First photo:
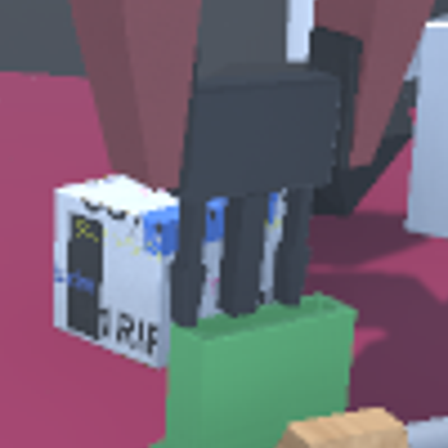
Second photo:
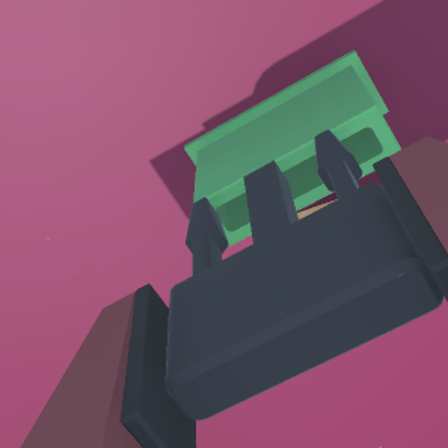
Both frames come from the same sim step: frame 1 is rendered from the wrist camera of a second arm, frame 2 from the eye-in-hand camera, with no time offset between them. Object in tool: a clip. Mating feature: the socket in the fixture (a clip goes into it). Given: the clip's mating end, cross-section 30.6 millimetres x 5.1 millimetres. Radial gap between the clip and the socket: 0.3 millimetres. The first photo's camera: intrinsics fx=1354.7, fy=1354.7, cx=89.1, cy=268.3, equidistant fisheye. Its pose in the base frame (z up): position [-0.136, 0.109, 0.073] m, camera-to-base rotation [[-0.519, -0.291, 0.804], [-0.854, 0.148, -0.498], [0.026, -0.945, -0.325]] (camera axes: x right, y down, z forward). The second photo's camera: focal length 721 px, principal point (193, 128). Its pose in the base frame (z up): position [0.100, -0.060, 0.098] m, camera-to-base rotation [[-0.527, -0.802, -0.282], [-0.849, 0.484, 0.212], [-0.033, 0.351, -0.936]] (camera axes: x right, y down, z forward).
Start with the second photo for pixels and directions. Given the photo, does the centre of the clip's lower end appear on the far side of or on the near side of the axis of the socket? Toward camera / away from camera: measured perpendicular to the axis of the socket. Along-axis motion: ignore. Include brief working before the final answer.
The second photo: leading end at (265, 178), socket at (297, 181)
The first photo: leading end at (236, 311), socket at (265, 315)
Let g be the gap along the axis, d the offset away from the second photo's camera, and s the offset to the right in the second photo
s ≈ -5.3 mm
In the second photo it looks -1.7 mm out along the axis: 0.43 g + 0.9 d + 0.04 s = -1.7
In the first photo it looks 0.3 mm out along the axis: 0.94 g - 0.33 d + 0.12 s = 0.3
Solving: g = 0.4 mm, d = -1.8 mm
Answer: near side
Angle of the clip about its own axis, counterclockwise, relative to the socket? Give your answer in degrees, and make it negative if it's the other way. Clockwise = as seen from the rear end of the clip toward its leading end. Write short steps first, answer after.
Across its leading end, its midline runs from (198, 215) to (336, 140)
Matched to the socket, that would run from (198, 215) to (336, 140)
So it's rolled about 0°
Answer: 0
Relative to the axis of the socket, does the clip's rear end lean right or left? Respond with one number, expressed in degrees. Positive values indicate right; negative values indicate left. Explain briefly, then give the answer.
Leading end at (265, 178)
30 mm back along its center line: (286, 276)
If it were straight, that would be at (279, 270)
The difference has a component of 5.8 px right
At about 7.41 px/mm, that's 5.8 / 7.41 = 0.8 mm
Its rear end leans asin(0.8 / 30) = 2° that way, so its leading end points left
Answer: 2
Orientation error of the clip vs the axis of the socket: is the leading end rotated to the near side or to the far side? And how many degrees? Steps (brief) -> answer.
Leading end at (265, 178)
30 mm back along its center line: (286, 276)
If it were straight, that would be at (279, 270)
The difference has a component of 6.9 px to the far side
At about 6.4 px/mm, that's 6.9 / 6.4 = 1.1 mm
Its rear end leans asin(1.1 / 30) = 2° that way, so its leading end points to the near side
Answer: 2° to the near side
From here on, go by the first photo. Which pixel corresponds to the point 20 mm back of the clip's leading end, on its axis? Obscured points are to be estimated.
(247, 210)
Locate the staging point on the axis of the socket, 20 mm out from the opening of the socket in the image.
(273, 213)
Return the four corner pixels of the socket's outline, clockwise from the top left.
(189, 325), (319, 298), (337, 306), (207, 335)
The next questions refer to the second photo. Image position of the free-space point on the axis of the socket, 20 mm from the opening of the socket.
(311, 237)
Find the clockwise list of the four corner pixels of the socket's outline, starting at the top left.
(212, 209), (370, 124), (385, 151), (229, 233)
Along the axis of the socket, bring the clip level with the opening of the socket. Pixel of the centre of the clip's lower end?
(265, 177)
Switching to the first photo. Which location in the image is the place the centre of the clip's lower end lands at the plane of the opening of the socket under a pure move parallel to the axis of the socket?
(236, 314)
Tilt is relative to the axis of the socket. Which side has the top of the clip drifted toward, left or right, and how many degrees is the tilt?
Right, 2°
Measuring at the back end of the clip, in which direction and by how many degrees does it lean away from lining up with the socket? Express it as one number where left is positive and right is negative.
-2°
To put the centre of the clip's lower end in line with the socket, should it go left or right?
right
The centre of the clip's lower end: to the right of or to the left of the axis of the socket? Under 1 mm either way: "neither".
left
